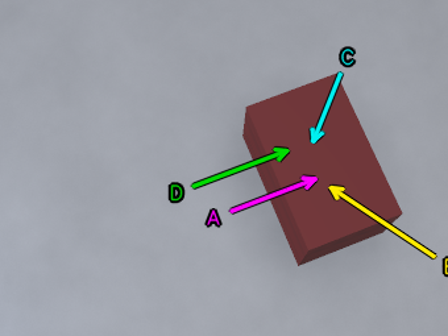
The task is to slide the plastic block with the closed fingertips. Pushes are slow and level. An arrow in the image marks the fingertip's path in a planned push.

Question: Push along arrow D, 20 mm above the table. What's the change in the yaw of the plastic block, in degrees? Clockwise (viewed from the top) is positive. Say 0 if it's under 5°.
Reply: 20
